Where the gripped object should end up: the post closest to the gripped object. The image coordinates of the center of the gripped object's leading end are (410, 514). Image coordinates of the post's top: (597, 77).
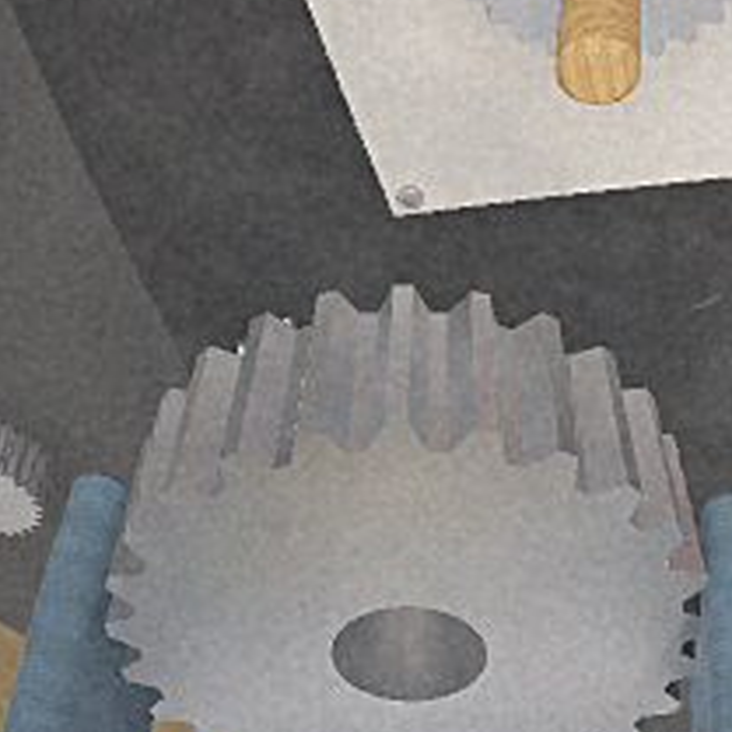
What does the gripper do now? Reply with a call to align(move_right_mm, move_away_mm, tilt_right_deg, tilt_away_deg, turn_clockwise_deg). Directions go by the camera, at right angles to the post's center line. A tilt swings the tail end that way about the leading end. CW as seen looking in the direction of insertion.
align(16.1, -4.4, -6, 15, 0)
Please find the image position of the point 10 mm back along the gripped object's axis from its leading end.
(409, 593)
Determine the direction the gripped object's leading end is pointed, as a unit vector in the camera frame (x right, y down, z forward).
[-0.14, -0.62, 0.77]
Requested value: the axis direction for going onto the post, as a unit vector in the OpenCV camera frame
[0.00, -0.79, 0.61]
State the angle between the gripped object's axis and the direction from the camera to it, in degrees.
45 deg
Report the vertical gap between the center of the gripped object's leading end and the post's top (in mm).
65.4 mm
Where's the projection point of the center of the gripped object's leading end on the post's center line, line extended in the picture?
(580, 505)
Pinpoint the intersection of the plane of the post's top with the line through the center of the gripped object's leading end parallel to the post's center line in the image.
(474, 91)
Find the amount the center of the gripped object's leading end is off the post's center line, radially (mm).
16.7 mm
